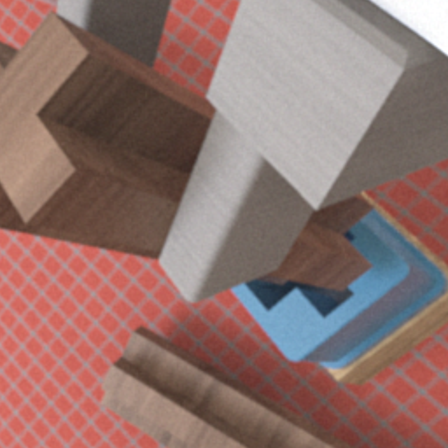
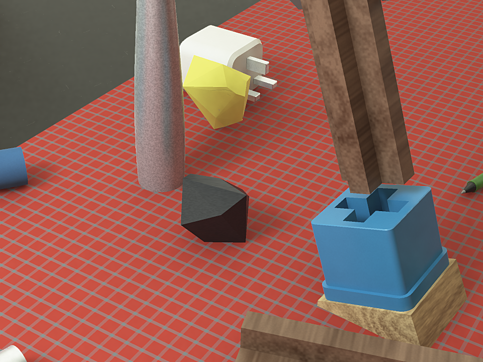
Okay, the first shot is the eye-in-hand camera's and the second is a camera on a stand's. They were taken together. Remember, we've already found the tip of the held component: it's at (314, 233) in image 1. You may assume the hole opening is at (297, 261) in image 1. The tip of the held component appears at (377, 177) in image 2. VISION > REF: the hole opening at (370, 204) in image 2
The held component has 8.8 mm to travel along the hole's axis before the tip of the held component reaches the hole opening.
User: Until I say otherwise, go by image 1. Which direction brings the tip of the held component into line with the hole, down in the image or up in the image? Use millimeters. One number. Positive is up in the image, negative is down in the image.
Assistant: -9.4
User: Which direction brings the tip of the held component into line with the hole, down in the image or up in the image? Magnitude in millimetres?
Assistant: down, 9.4 mm
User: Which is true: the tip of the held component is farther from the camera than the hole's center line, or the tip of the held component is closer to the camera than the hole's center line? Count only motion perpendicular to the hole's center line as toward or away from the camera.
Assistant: closer
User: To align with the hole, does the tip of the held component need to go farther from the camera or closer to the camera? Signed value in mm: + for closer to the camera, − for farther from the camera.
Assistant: -4.6
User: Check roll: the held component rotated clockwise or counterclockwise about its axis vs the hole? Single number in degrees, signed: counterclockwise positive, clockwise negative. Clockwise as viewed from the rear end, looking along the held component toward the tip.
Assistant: -1
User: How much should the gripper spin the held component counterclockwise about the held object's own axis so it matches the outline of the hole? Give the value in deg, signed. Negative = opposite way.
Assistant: 1
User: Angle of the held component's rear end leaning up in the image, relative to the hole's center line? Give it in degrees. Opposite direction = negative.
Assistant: -1
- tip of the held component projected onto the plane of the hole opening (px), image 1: (324, 237)
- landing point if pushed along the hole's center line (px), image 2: (381, 194)
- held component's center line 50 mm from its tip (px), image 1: (238, 205)
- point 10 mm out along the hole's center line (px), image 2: (366, 185)
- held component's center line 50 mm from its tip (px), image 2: (356, 76)
